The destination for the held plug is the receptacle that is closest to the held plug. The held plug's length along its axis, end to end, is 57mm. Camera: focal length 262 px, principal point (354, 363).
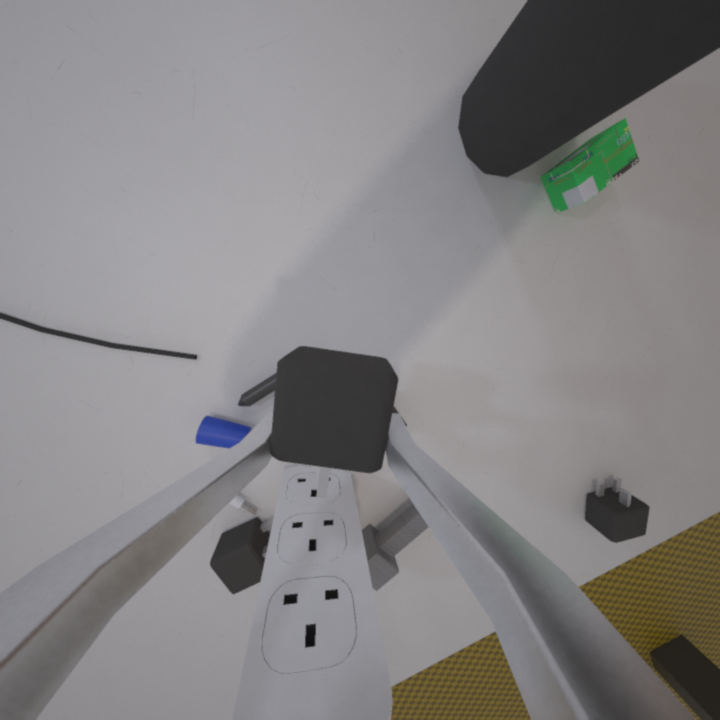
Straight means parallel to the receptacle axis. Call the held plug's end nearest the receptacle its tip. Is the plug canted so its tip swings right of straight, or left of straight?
Left
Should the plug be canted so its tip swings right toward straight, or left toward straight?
Right
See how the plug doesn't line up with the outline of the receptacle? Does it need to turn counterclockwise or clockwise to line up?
counterclockwise
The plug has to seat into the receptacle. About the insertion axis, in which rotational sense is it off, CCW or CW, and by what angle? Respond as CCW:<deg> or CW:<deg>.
CW:8
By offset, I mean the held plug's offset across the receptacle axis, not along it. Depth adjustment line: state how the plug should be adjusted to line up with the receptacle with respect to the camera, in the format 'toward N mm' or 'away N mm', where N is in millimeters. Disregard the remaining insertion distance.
toward 3.0 mm
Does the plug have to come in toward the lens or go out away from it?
in
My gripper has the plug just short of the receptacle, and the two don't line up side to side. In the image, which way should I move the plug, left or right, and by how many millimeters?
Left, 5.7 mm
